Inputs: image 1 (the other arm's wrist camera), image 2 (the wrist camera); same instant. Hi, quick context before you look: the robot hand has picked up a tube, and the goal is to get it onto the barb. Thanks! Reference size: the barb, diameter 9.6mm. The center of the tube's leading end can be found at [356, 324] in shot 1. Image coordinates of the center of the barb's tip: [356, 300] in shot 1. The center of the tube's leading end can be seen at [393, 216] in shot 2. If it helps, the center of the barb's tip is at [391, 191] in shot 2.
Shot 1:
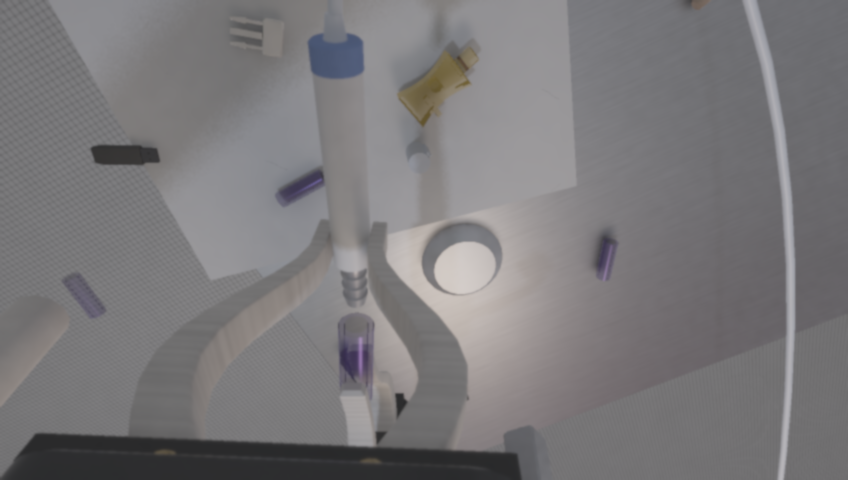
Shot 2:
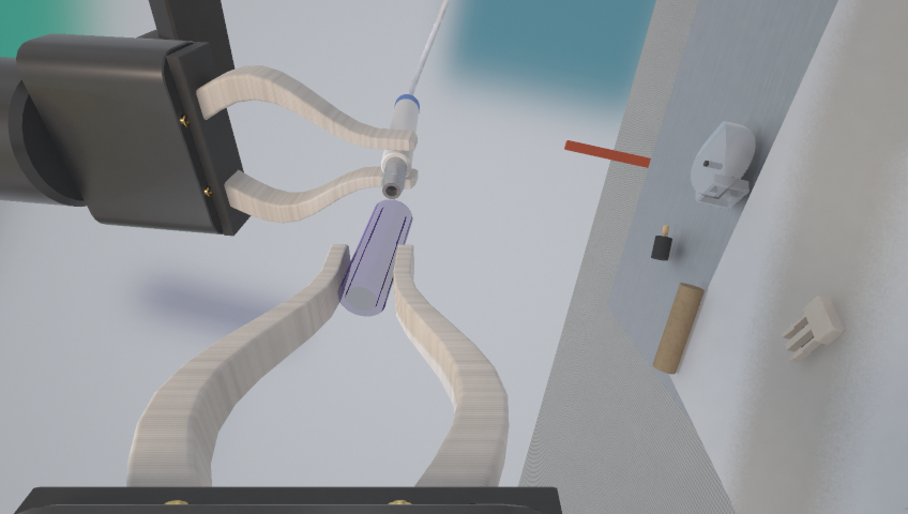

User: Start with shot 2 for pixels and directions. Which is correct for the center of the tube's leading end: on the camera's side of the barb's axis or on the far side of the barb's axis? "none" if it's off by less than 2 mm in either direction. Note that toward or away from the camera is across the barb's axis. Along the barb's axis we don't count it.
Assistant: none
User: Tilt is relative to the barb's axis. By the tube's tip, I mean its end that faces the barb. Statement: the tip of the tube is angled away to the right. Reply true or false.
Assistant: true
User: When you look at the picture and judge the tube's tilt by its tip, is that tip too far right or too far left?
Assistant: The tip is too far right.
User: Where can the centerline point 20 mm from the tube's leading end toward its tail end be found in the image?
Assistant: [380, 248]
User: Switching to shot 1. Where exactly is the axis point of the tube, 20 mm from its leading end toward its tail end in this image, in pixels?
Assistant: [356, 358]
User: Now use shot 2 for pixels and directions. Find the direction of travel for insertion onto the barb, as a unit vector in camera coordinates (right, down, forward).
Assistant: [-0.01, -0.61, 0.79]
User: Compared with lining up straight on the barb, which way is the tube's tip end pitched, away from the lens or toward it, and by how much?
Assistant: Toward the lens, 3°
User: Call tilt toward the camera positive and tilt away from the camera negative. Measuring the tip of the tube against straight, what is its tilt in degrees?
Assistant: +3°
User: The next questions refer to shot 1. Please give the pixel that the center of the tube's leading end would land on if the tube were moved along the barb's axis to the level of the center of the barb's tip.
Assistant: [353, 296]
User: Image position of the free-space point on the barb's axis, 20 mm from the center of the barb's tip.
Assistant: [358, 333]
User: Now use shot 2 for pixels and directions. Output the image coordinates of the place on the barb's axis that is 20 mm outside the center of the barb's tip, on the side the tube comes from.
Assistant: [386, 218]
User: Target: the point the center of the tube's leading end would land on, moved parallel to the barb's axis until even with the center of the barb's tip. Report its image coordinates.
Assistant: [396, 193]
